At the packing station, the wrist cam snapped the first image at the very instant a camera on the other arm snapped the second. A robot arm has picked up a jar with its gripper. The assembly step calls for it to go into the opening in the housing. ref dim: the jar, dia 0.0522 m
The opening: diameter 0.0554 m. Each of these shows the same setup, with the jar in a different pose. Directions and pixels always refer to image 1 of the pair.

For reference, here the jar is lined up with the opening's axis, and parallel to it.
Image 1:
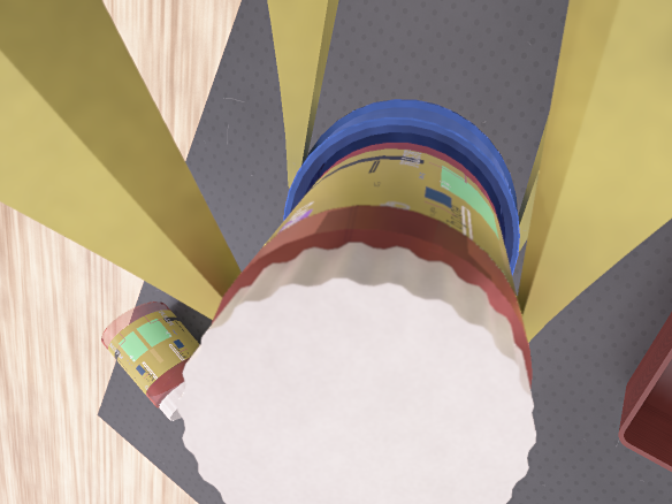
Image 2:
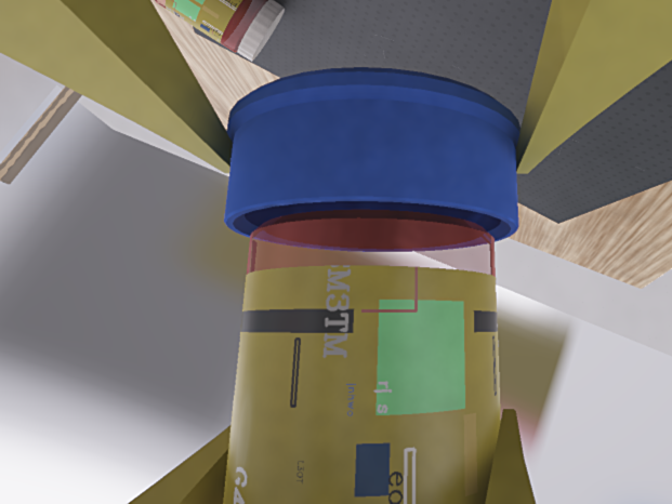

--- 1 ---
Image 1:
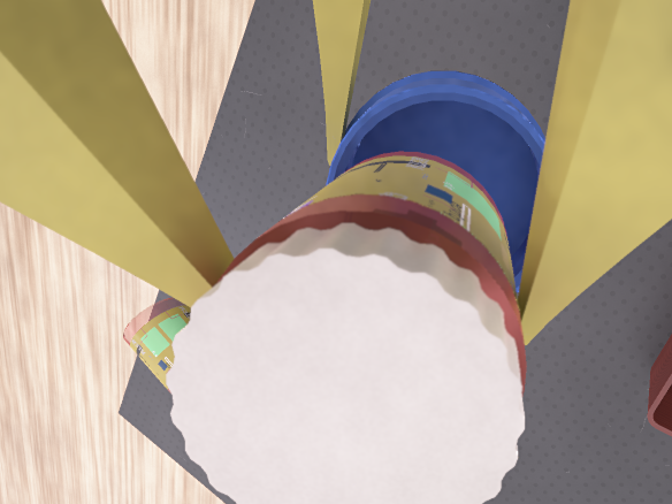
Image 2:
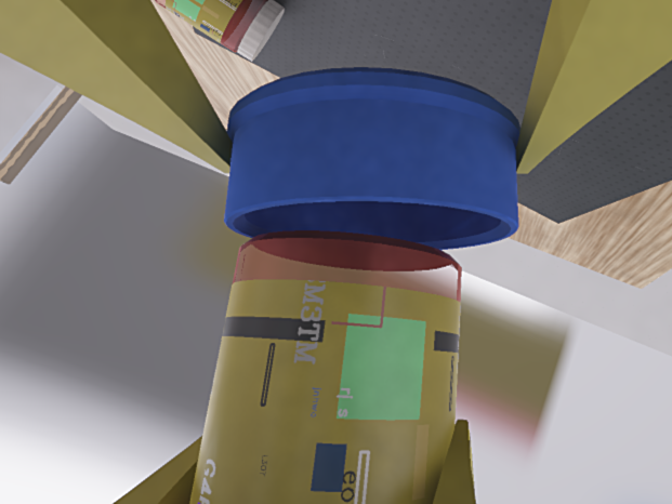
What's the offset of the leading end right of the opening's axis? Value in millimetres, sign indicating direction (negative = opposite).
-7.7
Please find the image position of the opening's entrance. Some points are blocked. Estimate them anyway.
(443,214)

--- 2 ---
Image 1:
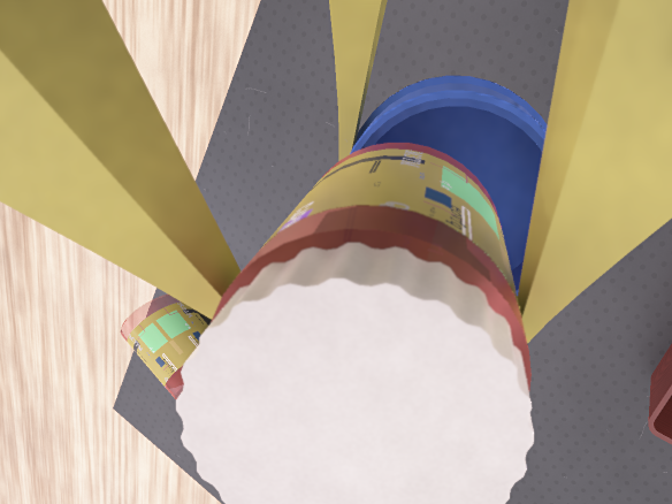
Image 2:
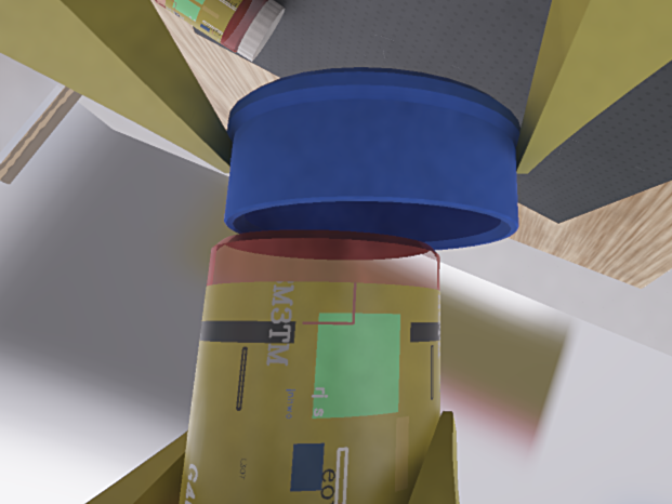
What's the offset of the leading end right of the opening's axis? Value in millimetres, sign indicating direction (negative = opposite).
-13.1
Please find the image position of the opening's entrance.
(455,220)

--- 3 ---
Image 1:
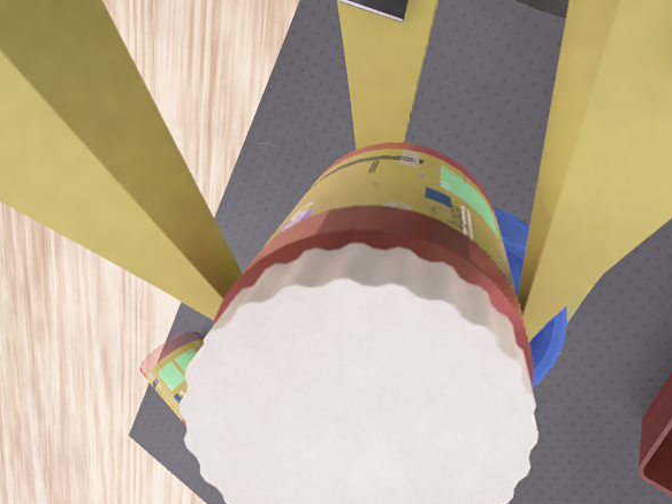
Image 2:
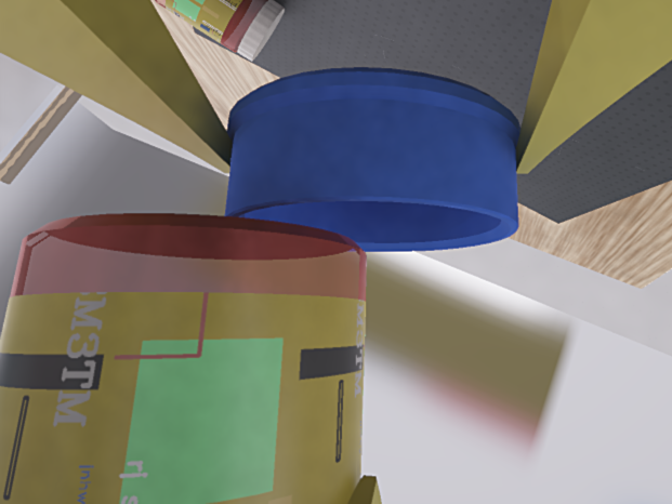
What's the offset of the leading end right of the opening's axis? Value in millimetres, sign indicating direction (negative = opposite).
-19.3
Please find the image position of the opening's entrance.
(464,330)

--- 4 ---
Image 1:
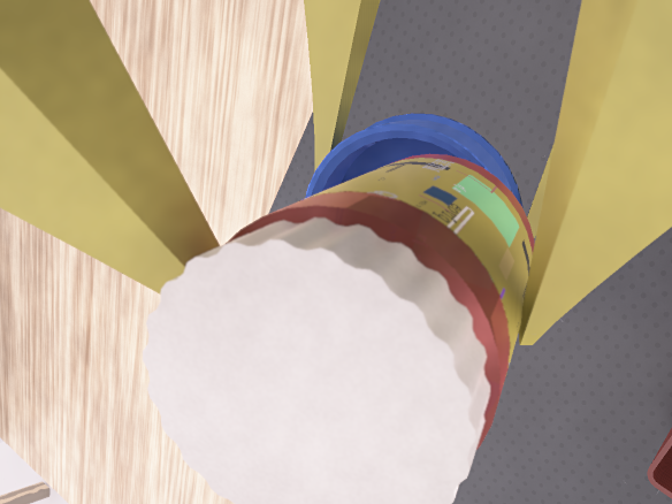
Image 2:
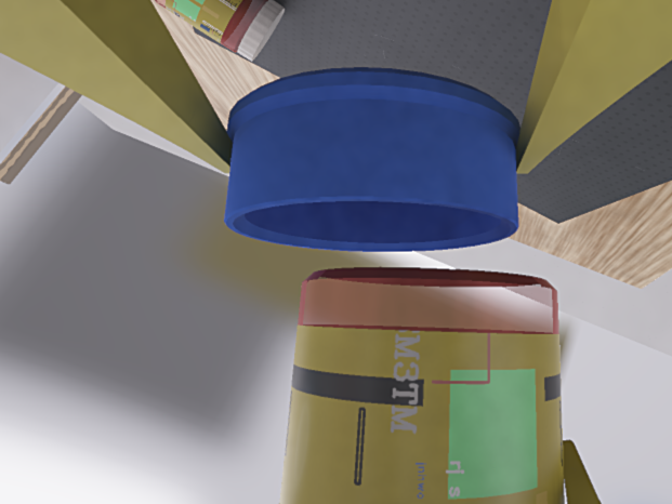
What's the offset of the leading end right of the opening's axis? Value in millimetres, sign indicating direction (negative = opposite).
12.4
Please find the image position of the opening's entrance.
(404,240)
